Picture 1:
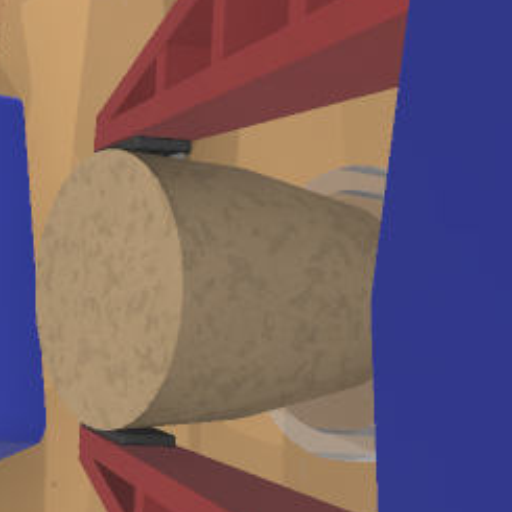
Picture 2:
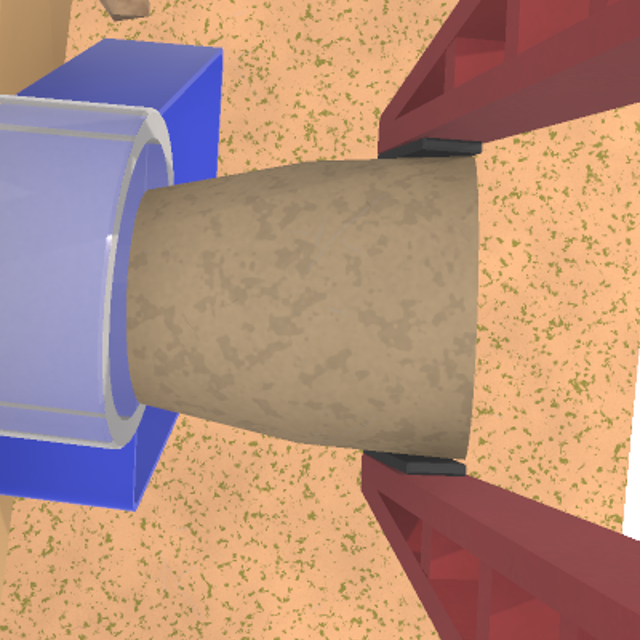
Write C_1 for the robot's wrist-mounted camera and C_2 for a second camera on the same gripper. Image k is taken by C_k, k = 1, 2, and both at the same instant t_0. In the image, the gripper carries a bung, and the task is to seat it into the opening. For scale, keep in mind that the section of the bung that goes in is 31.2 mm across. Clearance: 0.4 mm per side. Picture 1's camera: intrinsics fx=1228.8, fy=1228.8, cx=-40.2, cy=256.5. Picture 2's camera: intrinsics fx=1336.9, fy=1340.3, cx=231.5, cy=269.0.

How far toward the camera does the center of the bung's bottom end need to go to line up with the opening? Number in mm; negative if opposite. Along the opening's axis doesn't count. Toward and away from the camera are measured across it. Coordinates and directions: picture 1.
-1

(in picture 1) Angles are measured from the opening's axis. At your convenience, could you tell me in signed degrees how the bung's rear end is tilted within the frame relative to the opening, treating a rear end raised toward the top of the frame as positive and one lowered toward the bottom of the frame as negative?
-4°
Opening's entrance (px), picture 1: (337, 311)
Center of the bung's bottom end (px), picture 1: (337, 296)
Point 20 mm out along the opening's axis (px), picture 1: (212, 296)
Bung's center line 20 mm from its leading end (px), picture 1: (210, 292)
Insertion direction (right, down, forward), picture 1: [0.90, 0.11, 0.41]
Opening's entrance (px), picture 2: (142, 279)
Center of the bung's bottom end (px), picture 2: (147, 296)
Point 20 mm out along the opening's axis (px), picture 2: (317, 297)
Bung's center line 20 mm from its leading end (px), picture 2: (325, 302)
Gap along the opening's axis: 1 mm
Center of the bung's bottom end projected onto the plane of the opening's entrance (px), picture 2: (138, 295)
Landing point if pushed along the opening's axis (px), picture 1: (343, 297)
